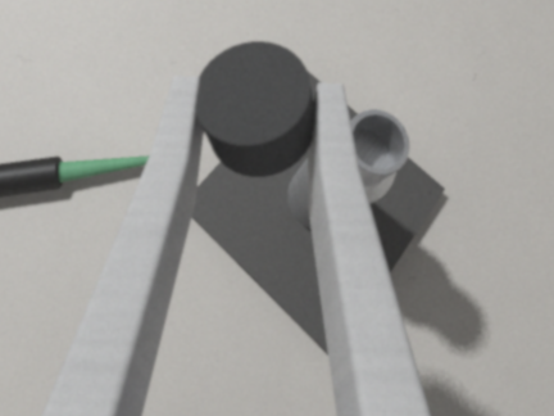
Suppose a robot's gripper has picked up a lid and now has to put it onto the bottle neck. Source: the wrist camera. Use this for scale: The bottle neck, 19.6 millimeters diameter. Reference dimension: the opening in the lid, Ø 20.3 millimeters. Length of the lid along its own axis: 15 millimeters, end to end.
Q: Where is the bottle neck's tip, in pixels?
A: [378, 141]
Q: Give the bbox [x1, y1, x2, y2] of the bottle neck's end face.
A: [346, 108, 410, 175]
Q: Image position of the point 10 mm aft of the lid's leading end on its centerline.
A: [255, 101]
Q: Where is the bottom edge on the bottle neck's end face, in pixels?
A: [381, 175]
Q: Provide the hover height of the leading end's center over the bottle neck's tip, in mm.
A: 44.0 mm
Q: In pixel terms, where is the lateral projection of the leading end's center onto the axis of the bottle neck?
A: [429, 93]
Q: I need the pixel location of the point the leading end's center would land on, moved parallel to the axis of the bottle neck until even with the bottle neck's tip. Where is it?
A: [247, 167]
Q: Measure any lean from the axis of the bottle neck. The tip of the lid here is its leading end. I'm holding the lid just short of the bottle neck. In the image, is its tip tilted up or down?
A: Down
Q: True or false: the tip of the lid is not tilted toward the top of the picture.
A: True
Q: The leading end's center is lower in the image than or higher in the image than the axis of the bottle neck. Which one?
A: lower
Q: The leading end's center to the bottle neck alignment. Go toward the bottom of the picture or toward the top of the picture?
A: up
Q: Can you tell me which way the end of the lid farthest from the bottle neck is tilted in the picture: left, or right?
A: Left
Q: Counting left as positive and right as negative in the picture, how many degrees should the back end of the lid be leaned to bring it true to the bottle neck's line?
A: -13.9°
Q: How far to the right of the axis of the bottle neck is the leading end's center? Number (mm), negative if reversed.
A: -38.9
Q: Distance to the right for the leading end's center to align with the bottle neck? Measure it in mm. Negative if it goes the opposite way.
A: 38.9
